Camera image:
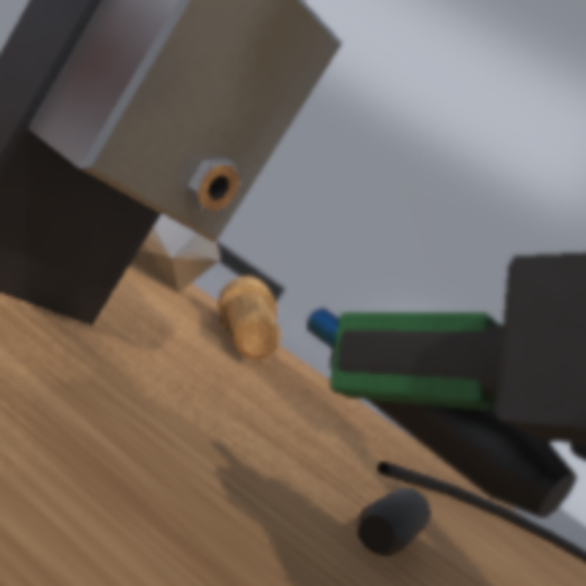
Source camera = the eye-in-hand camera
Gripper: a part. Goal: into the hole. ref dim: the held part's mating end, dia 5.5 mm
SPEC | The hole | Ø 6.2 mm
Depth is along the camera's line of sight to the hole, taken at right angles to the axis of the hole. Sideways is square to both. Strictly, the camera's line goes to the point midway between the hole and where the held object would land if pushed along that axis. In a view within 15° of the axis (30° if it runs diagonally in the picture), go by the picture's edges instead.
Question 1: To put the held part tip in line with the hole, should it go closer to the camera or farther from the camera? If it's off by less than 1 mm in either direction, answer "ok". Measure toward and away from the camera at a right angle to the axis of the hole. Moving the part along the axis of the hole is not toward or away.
farther
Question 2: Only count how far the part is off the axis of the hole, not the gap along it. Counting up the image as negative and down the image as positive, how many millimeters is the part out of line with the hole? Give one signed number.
+11.1 mm
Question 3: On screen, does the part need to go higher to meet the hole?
Yes
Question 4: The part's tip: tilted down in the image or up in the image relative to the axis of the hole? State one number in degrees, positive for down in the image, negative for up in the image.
0
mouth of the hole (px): [218, 187]
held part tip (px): [314, 318]
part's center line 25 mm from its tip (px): [415, 391]
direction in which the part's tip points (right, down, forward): [-0.54, -0.47, 0.70]
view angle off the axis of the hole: 43°
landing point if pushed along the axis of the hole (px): [185, 223]
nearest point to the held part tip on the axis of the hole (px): [354, 273]
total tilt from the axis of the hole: 1°
